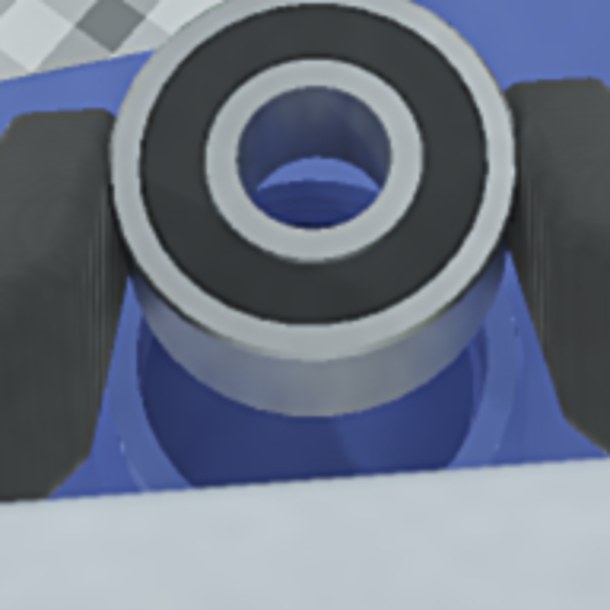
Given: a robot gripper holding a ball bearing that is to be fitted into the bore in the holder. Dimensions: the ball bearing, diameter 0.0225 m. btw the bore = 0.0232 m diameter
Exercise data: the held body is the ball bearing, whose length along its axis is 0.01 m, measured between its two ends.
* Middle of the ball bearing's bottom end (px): (317, 225)
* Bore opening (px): (313, 348)
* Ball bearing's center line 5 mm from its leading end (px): (315, 190)
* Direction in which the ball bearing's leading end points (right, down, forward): [-0.02, 0.57, 0.82]
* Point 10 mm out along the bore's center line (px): (317, 307)
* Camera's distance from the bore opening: 13.1 cm
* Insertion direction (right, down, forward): [-0.07, 0.49, 0.87]
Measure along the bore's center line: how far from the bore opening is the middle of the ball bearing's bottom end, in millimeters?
Can't tell exactly from nearly end-on: about 15 to 29 mm. A side view would settle it.
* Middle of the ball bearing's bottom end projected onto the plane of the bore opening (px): (310, 307)
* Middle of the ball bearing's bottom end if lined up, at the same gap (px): (320, 270)
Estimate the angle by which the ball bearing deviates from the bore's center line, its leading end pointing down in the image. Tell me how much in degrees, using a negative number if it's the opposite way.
5
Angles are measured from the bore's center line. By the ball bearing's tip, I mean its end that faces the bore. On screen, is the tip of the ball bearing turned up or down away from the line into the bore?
down
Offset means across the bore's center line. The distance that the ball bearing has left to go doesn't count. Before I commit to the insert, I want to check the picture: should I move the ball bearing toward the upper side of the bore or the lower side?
Move it toward the lower side in the picture.
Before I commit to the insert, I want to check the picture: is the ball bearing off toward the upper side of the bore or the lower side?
It's off toward the upper side in the picture.
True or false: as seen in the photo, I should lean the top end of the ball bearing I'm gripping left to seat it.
False
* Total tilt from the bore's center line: 6°
